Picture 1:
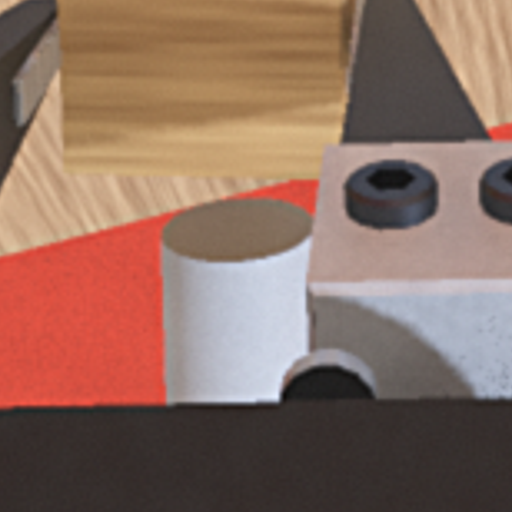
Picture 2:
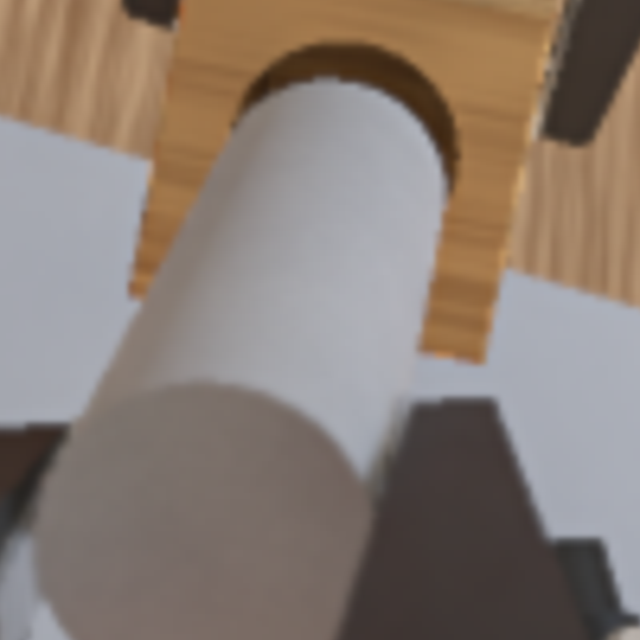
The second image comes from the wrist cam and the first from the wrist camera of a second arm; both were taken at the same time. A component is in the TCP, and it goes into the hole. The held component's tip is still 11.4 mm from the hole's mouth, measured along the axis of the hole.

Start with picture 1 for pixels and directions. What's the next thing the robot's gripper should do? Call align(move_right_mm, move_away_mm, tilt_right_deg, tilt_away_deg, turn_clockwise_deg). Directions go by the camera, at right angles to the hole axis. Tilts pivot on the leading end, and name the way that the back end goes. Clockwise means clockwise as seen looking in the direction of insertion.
align(0.0, 0.0, 0, 0, 0)
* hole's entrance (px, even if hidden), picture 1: (235, 128)
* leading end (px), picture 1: (238, 228)
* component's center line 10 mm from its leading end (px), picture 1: (240, 314)
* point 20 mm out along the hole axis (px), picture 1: (240, 302)
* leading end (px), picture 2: (329, 193)
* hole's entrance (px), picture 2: (343, 153)
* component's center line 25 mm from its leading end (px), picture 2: (293, 297)
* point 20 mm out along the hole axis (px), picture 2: (318, 226)
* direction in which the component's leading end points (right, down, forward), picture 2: [-0.01, -0.14, 0.99]
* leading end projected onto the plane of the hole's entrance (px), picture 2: (343, 153)
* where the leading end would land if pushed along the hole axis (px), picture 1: (235, 128)
